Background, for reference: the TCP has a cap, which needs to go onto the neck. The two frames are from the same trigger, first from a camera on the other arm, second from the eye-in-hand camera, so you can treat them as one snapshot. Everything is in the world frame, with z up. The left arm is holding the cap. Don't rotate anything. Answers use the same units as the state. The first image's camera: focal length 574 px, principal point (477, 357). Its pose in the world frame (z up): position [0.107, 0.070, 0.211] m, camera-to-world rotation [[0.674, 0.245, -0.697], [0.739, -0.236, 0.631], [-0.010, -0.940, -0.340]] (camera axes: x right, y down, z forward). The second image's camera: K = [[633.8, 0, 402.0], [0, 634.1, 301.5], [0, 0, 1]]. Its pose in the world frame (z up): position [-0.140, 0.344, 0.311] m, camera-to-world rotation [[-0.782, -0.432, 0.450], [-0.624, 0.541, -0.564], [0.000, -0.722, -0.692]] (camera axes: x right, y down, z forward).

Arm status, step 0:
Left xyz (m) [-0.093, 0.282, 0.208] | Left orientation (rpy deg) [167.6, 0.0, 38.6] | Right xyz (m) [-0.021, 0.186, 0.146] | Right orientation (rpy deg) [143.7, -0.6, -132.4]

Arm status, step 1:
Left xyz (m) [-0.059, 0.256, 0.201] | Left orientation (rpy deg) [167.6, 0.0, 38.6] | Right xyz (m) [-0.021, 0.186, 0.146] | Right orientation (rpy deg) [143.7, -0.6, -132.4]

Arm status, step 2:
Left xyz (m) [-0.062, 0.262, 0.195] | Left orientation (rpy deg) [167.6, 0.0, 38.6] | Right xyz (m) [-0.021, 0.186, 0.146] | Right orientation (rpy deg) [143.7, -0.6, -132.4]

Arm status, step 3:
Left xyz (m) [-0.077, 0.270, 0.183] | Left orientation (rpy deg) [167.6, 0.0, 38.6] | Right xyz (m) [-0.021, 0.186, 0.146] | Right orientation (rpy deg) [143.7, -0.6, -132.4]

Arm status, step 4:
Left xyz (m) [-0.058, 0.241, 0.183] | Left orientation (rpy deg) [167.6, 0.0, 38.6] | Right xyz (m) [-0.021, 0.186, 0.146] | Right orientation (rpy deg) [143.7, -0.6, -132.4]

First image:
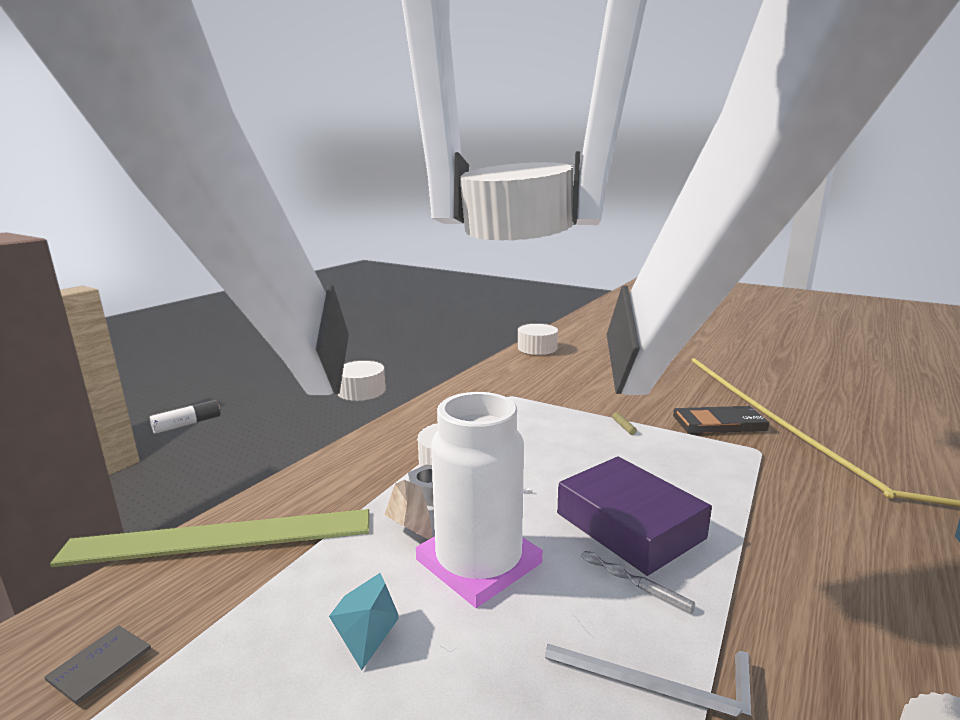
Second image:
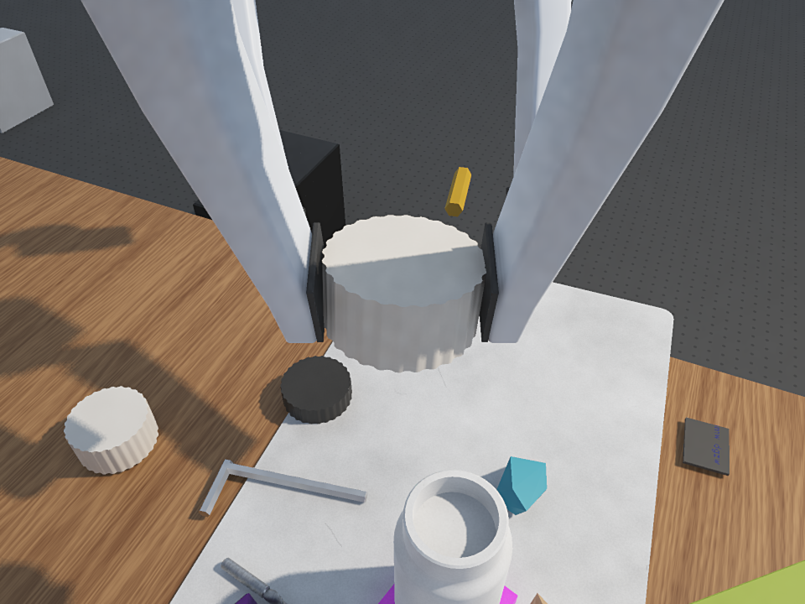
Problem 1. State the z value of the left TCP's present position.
0.183

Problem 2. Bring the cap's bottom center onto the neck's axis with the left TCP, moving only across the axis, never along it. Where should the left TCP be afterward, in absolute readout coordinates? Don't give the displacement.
[-0.083, 0.239, 0.183]

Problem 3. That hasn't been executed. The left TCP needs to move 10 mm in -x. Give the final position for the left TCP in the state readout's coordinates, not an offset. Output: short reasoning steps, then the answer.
Now at [-0.058, 0.241, 0.183]
Move by [-0.010, 0.000, 0.000]
x: -0.058 - 0.010 = -0.068
y: 0.241 + 0.000 = 0.241
z: 0.183 + 0.000 = 0.183
Final answer: [-0.068, 0.241, 0.183]
